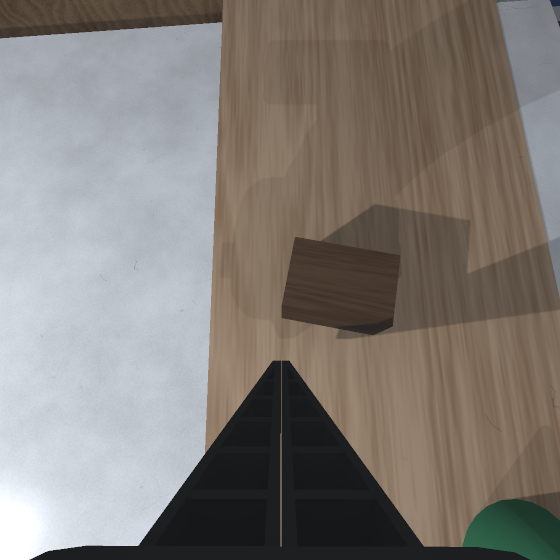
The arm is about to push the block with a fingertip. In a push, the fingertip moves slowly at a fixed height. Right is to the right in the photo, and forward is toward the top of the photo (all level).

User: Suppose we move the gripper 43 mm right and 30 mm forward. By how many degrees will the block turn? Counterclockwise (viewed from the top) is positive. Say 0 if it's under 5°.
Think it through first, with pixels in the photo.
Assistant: The push goes from (281, 367) to (367, 305).
In the photo, it goes mostly right.
The center of mass is at (336, 289). Projected to the push's height, it's at (339, 284).
The push's line passes below the center of mass.
Pushing right, below the center of mass, turns it counterclockwise.
Answer: 26

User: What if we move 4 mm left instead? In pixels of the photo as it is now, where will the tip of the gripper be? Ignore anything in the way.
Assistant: (271, 367)
